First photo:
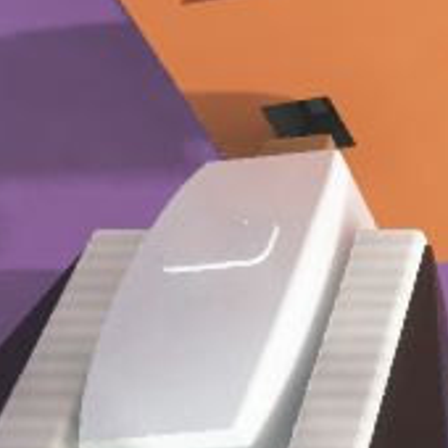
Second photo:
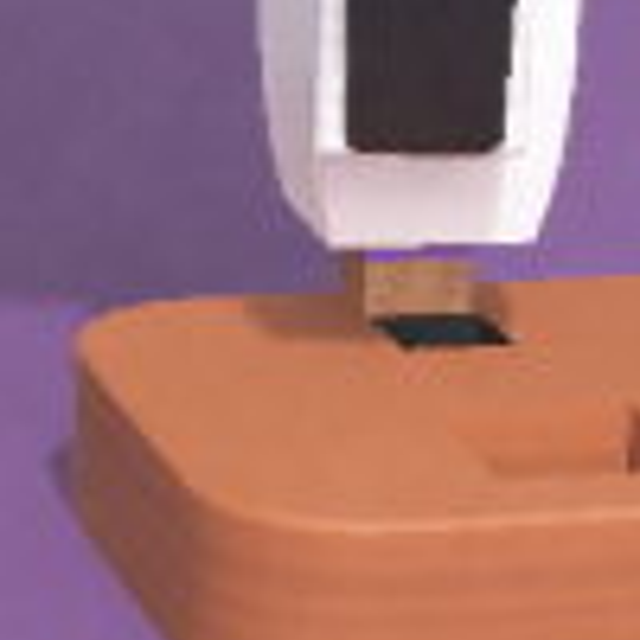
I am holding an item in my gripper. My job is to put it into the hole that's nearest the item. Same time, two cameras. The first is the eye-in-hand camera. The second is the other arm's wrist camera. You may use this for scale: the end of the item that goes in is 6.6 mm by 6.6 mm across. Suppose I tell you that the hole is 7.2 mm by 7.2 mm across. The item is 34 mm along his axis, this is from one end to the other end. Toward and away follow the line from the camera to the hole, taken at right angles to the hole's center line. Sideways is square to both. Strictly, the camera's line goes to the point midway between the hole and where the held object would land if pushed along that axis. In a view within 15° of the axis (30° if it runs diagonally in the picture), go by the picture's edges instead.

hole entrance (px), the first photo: (308, 126)
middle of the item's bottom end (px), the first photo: (310, 159)
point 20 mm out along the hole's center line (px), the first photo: (243, 295)
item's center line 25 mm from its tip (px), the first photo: (225, 382)
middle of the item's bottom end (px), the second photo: (404, 300)
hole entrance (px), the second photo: (442, 331)
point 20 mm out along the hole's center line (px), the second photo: (454, 14)
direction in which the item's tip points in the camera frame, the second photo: [0.00, 0.96, 0.26]
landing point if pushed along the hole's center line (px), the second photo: (402, 331)
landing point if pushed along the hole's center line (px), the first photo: (315, 143)

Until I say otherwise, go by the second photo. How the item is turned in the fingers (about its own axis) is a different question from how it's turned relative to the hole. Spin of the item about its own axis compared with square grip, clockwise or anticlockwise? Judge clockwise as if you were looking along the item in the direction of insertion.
anticlockwise

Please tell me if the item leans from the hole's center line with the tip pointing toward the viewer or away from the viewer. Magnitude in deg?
0°

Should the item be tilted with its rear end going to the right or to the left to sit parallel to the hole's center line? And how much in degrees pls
0°
